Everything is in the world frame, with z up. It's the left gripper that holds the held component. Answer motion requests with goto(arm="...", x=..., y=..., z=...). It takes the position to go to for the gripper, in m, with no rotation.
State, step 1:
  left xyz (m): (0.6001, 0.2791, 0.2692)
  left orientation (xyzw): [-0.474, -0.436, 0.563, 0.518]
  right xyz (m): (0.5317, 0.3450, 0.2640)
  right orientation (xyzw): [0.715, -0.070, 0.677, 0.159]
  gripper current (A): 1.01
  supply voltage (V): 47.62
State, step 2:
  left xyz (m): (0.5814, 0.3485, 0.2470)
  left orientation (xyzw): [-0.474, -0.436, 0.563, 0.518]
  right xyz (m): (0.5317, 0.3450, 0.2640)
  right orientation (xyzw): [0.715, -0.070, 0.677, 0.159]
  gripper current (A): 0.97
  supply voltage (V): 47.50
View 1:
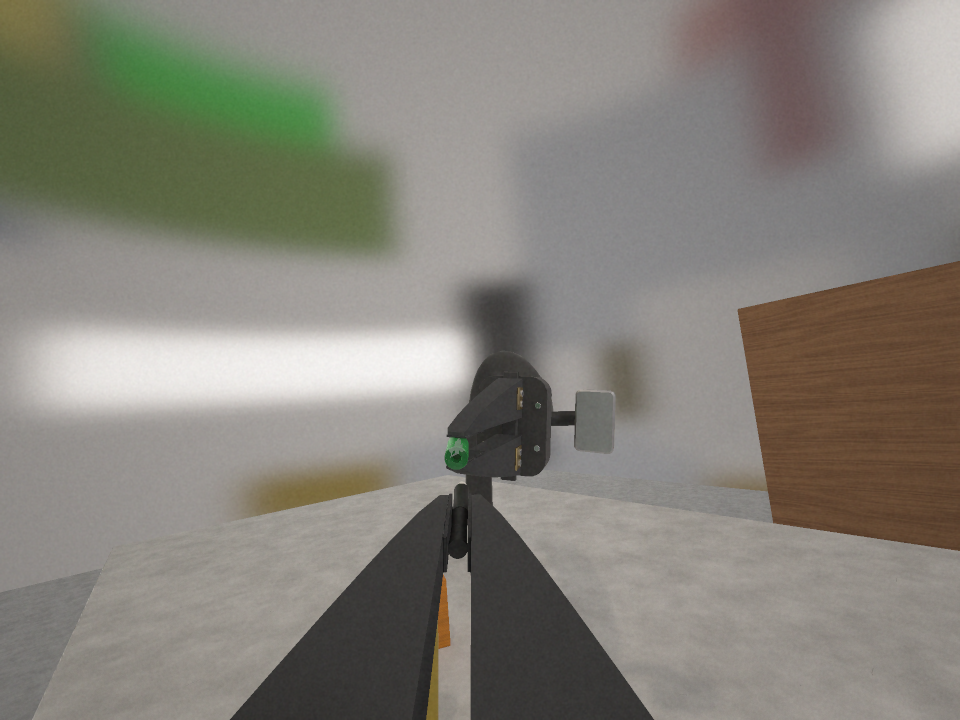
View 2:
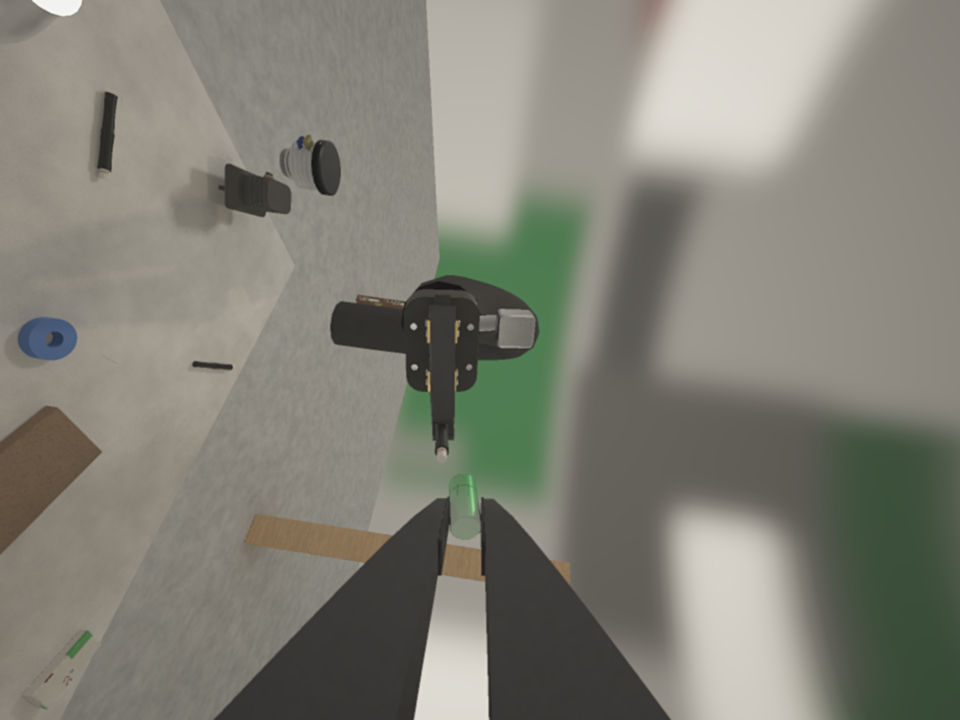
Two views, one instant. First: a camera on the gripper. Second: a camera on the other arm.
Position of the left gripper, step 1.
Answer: (0.6001, 0.2791, 0.2692)
